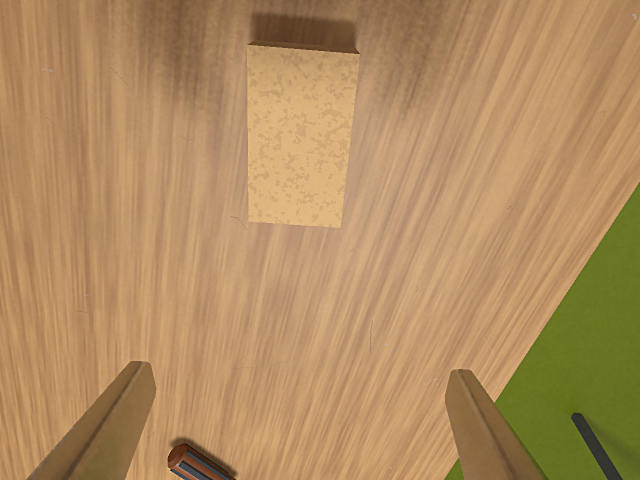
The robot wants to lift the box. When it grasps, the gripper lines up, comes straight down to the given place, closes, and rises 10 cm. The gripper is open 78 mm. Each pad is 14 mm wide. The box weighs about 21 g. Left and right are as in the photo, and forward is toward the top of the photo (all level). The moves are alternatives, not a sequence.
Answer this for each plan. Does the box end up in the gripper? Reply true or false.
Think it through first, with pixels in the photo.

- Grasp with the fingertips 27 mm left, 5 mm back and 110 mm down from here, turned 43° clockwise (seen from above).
Open fingertips: (191, 161) and (312, 260)
Their height above the table: 17 mm
Way in: clear.
The fingers overlap it by 8 mm from their tips.
They meet a corner or a slope.
That's too steep for friction to hold.
Answer: false

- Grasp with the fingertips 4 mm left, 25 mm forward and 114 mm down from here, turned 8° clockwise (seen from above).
Open fingertips: (218, 141) and (382, 167)
Their height above the table: 13 mm
Way in: clear.
The fingers overlap it by 11 mm from their tips.
Width at the pads: 45 mm
Once gripped, the pads press on it about 5° from head-on.
Weight: about 21 g
Center of mass: (300, 138), 7 mm horizontally from the middle of where it's gripped
The pads can hold that.
Answer: true

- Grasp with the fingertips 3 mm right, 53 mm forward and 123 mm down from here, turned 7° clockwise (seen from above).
Open fingertips: (230, 75) and (399, 102)
Their height above the table: 4 mm
Way in: clear.
The fingers overlap it by 20 mm from their tips.
Width at the pads: 45 mm
Once gripped, the pads press on it about 5° from head-on.
Weight: about 21 g
Center of mass: (300, 138), 21 mm horizontally from the middle of where it's gripped
The pads can hold that.
Answer: true

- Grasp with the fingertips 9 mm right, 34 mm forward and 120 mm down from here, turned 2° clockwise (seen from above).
Open fingertips: (247, 127) and (412, 138)
Their height above the table: 8 mm
Way in: clear.
The fingers overlap it by 17 mm from their tips.
Width at the pads: 44 mm
Once gripped, the pads press on it head-on.
Weight: about 21 g
Center of mass: (300, 138), 2 mm horizontally from the middle of where it's gripped
The pads can hold that.
Answer: true

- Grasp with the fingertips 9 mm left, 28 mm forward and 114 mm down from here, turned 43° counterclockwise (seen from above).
Open fingertips: (234, 197) and (355, 89)
Their height above the table: 13 mm
Way in: a finger hits the box at (357, 78).
Answer: false

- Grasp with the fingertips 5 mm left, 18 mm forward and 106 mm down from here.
Open fingertips: (214, 171) and (383, 176)
Their height above the table: 21 mm
Way in: clear.
The fingers overlap it by 3 mm from their tips.
Width at the pads: 44 mm
Once gripped, the pads press on it head-on.
Weight: about 21 g
Center of mass: (300, 138), 14 mm horizontally from the middle of where it's gripped
The pads can hold that.
Answer: true
